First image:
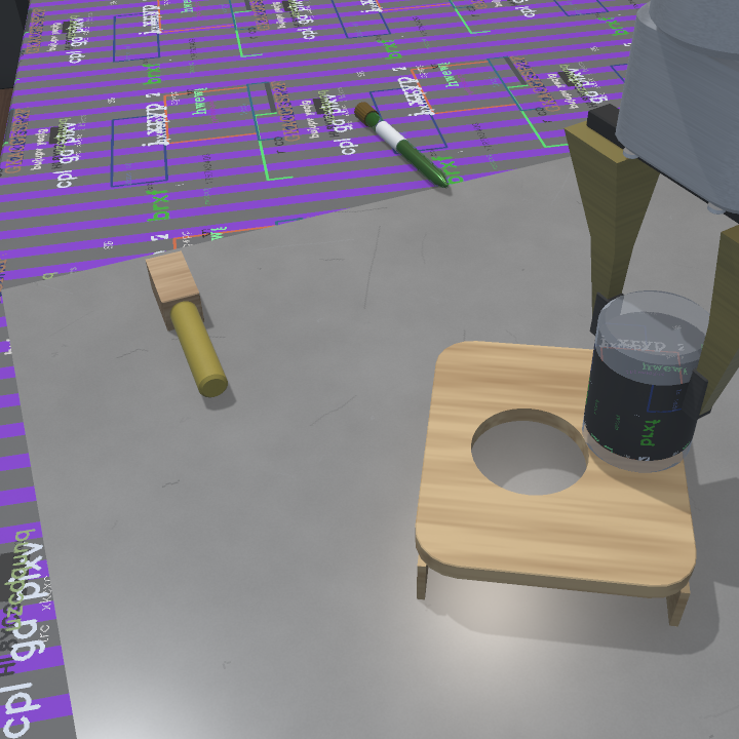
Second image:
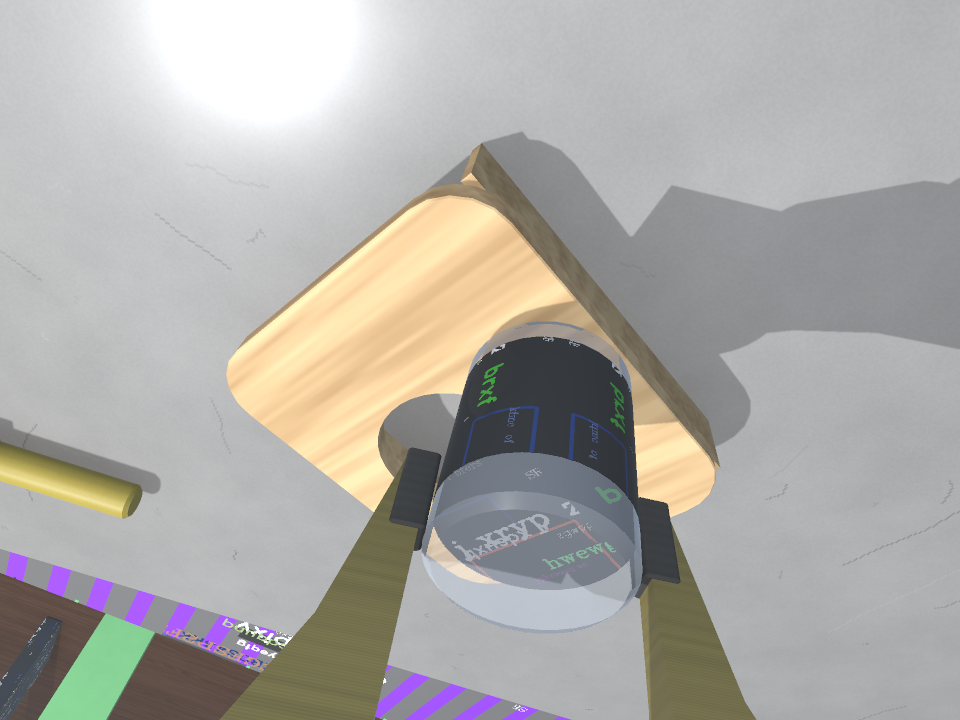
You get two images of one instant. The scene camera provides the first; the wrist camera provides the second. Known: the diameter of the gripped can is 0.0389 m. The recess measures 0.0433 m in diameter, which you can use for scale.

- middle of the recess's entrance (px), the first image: [529, 449]
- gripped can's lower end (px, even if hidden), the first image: [635, 437]
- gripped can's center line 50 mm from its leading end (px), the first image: [656, 331]
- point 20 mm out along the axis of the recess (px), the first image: [534, 412]
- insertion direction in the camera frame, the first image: [0.02, 0.73, 0.68]
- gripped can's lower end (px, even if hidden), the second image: [548, 384]
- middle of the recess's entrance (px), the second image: [454, 453]
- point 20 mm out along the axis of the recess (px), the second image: [442, 509]
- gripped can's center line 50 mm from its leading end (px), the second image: [530, 557]
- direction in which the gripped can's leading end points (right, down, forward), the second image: [0.15, -0.59, 0.79]
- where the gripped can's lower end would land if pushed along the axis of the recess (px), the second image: [549, 374]
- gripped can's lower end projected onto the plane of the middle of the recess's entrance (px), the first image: [633, 444]
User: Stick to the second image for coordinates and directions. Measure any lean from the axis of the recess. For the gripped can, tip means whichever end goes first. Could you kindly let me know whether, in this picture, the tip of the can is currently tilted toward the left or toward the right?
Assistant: The tip is tilted toward the right.
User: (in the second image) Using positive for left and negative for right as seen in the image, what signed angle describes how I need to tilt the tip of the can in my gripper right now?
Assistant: 2°
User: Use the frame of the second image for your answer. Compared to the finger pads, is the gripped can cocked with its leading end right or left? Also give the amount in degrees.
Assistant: right, 3°
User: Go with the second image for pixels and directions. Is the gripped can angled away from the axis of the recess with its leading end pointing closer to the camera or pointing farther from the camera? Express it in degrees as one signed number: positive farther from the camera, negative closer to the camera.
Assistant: 0
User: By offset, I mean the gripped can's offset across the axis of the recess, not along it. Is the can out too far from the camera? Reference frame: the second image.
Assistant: No
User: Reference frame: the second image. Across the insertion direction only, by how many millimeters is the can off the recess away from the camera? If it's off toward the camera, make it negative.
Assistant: -32.0 mm
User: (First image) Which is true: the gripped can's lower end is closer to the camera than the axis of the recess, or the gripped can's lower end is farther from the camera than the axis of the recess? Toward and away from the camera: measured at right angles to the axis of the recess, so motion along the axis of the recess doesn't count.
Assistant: farther
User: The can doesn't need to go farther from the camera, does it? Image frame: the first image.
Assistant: No, it doesn't.
